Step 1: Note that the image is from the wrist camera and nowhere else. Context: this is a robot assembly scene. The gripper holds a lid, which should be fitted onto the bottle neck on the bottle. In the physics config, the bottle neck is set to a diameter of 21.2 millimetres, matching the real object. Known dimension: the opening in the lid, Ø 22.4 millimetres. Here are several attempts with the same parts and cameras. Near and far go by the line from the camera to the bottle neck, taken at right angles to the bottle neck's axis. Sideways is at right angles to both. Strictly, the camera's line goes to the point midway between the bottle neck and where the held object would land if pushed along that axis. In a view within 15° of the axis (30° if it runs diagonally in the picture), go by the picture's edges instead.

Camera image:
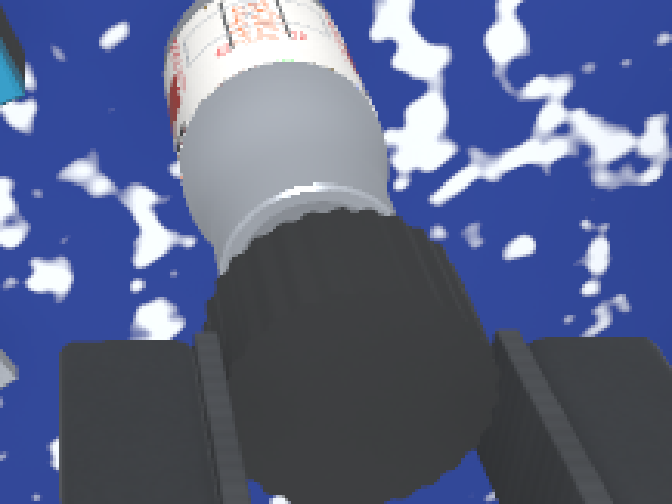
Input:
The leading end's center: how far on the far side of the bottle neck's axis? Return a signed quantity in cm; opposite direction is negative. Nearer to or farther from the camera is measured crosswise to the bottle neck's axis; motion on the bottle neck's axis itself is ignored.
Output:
0.03
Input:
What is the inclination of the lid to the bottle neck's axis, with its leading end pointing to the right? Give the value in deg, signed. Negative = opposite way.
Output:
0.0
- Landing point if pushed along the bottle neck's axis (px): (316, 270)
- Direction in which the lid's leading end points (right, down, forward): [-0.01, -0.61, 0.79]
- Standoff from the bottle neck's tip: 1.02 cm

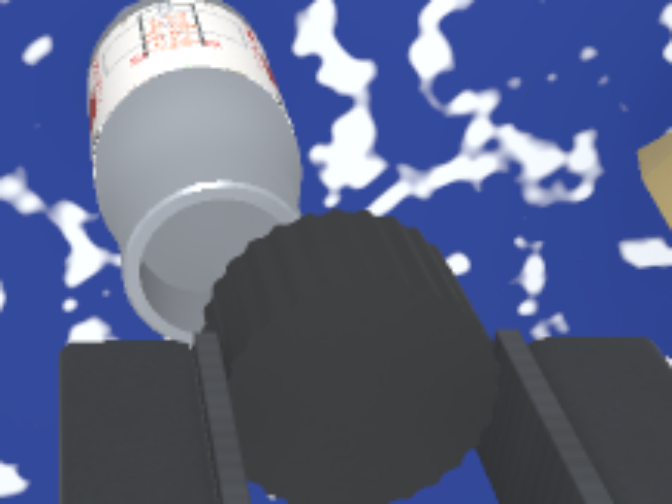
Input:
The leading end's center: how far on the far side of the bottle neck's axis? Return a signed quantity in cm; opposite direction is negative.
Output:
0.56
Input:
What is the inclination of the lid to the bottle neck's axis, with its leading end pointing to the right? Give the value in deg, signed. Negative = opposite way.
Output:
-1.2
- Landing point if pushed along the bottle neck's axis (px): (315, 286)
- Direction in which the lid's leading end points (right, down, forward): [-0.02, -0.57, 0.82]
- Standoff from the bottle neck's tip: 0.83 cm

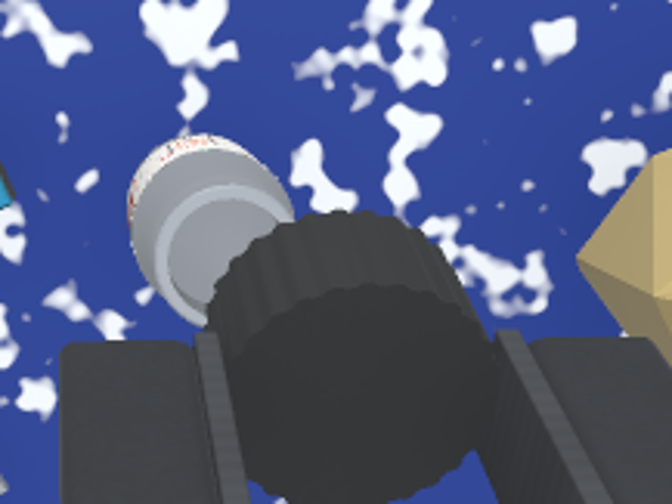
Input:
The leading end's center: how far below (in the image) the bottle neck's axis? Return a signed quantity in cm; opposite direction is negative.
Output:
-0.15
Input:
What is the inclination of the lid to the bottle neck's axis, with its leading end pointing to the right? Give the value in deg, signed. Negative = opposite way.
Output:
-1.7
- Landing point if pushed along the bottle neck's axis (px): (272, 249)
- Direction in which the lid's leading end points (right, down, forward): [0.00, -0.58, 0.82]
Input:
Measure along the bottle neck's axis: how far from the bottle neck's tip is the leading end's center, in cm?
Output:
Can't tell exactly from nearly end-on: roughly 4.20 to 6.30 cm. A look from the side would help.

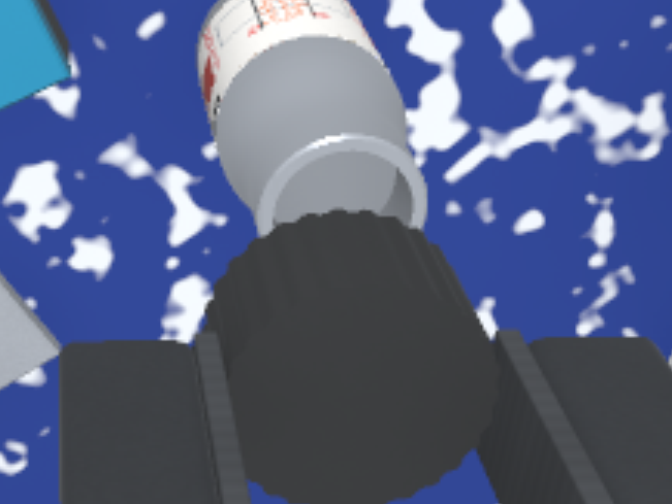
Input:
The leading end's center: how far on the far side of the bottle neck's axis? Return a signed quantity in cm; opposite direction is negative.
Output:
-0.36
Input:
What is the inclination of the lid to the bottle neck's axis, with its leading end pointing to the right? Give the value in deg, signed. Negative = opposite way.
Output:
-0.4
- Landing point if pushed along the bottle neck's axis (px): (291, 207)
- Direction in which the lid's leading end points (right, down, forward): [-0.01, -0.58, 0.82]
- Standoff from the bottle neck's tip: 2.74 cm

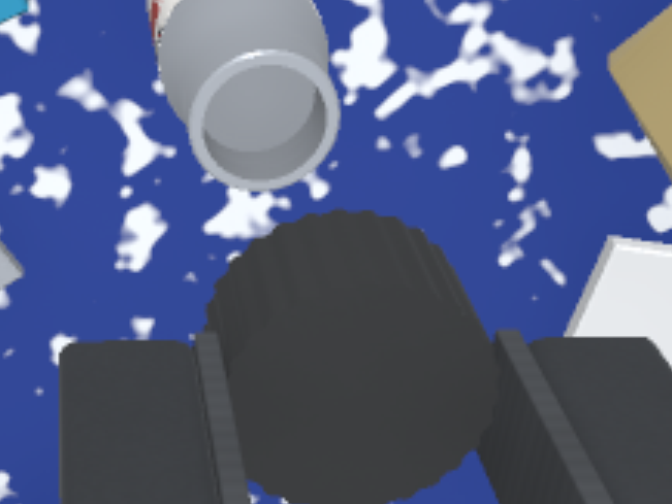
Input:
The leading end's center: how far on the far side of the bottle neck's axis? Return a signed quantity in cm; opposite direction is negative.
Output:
0.00
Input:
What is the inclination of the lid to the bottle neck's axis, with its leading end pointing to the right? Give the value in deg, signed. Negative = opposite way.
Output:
0.0
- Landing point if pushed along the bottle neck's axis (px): (264, 124)
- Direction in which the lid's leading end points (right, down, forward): [0.00, -0.58, 0.82]
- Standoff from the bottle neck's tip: 5.29 cm

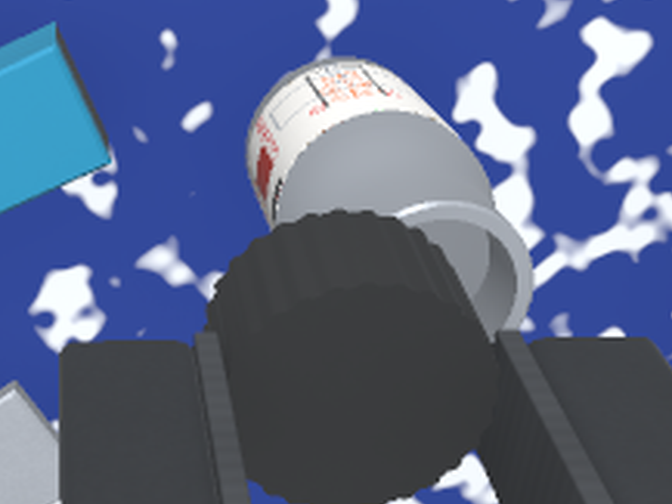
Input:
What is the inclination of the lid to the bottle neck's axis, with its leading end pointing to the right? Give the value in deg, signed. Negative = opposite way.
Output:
4.3
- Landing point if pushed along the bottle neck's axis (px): (327, 316)
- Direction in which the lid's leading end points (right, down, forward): [0.00, -0.58, 0.82]
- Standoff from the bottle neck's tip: 0.21 cm

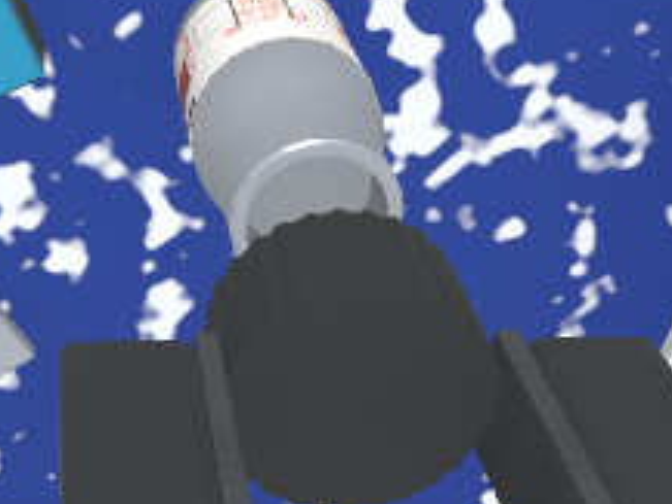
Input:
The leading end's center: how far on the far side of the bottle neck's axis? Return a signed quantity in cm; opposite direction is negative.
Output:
-0.10
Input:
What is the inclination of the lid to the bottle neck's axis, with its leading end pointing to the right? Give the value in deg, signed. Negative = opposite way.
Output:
0.0
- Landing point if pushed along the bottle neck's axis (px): (296, 220)
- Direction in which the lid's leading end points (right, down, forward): [0.00, -0.58, 0.82]
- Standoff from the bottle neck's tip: 2.40 cm

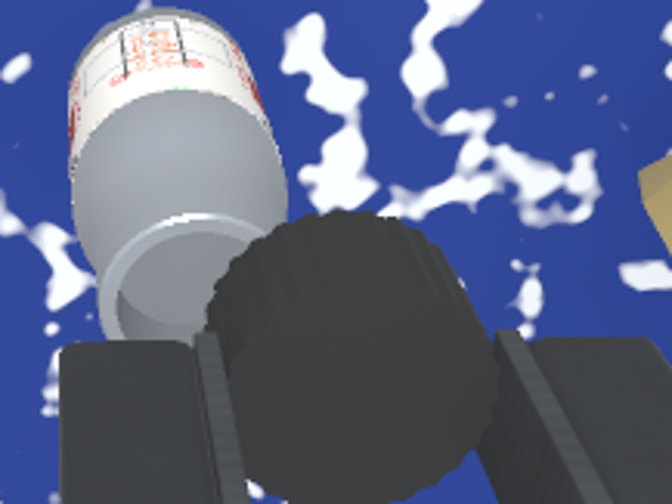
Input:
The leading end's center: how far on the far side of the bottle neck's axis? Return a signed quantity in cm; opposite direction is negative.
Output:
0.66
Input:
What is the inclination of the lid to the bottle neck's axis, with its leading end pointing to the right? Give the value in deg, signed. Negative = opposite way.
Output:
-0.1
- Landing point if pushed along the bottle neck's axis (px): (330, 323)
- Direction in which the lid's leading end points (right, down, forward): [0.00, -0.57, 0.82]
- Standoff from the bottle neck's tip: 0.02 cm
